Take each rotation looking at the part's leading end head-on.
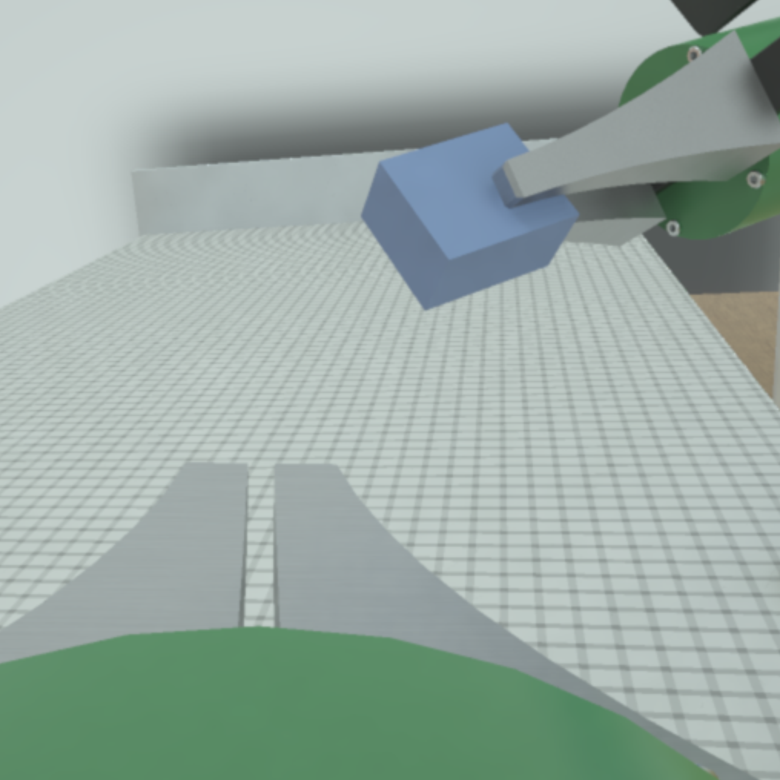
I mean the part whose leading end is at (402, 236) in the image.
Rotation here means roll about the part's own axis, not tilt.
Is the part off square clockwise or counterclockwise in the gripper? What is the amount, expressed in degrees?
Counterclockwise, 18°
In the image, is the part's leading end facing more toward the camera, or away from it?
Toward
